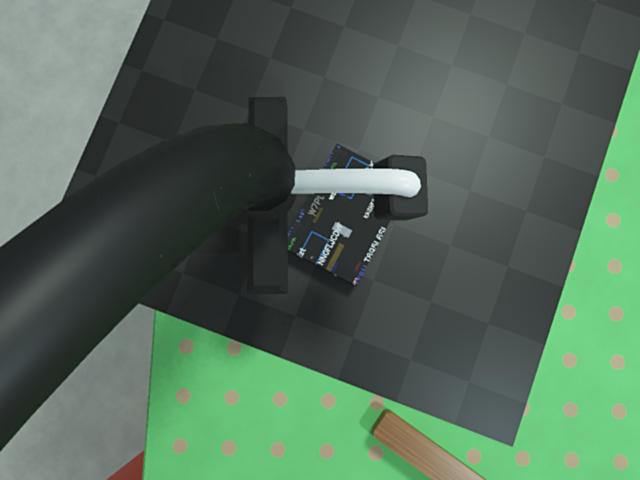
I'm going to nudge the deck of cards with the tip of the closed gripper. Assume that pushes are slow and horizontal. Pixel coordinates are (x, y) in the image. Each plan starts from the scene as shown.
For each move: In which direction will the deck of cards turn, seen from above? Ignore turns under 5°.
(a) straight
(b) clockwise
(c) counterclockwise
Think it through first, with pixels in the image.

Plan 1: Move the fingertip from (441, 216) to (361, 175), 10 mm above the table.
Center of mass: (345, 215)
Looking along the push, its line passes 35 mm right of the center of mass.
Pushing on the right turns it counterclockwise.
Answer: c

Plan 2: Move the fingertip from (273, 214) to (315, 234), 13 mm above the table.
Center of mass: (345, 215)
Looking along the push, its line passes 26 mm right of the center of mass.
Pushing on the right turns it counterclockwise.
Answer: c

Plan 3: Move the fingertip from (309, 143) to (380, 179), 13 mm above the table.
Center of mass: (345, 215)
Looking along the push, its line passes 39 mm left of the center of mass.
Pushing on the left turns it clockwise.
Answer: b

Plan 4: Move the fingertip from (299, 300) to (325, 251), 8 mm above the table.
Center of mass: (345, 215)
Looking along the push, its line passes 1 mm left of the center of mass.
That leaves almost no lever to turn it.
Answer: a

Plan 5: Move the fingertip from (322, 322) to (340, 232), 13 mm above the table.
Center of mass: (345, 215)
Looking along the push, its line passes 1 mm left of the center of mass.
That leaves almost no lever to turn it.
Answer: a
